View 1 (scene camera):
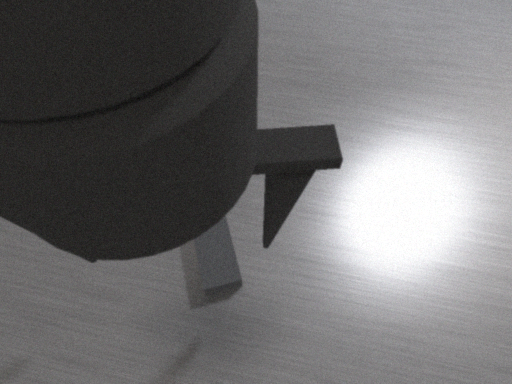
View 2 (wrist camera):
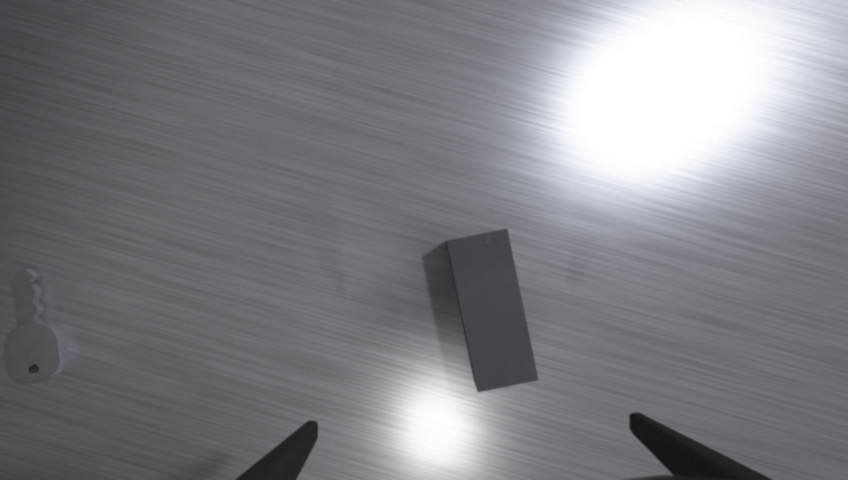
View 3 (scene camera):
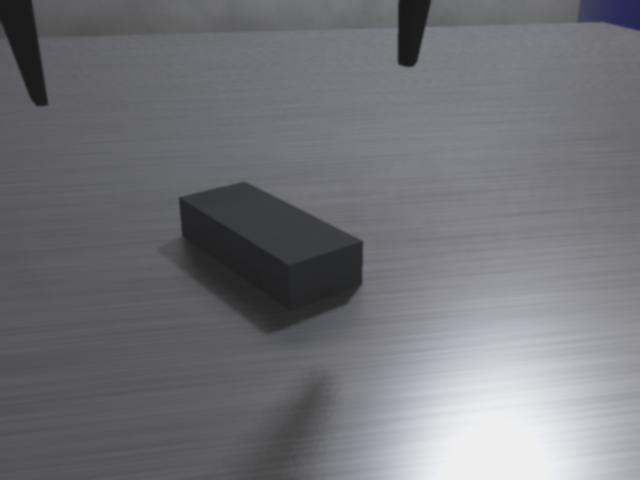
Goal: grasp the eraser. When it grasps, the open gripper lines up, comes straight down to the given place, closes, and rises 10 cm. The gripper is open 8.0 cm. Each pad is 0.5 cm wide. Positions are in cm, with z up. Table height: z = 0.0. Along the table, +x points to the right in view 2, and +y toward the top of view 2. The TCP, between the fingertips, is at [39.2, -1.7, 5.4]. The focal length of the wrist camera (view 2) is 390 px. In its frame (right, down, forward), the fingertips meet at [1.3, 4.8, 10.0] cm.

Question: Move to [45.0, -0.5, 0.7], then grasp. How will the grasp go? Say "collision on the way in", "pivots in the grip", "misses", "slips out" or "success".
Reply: collision on the way in

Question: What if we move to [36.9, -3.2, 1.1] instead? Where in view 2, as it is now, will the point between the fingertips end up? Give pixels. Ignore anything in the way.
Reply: [396, 412]

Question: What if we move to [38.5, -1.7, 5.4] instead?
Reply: [443, 425]
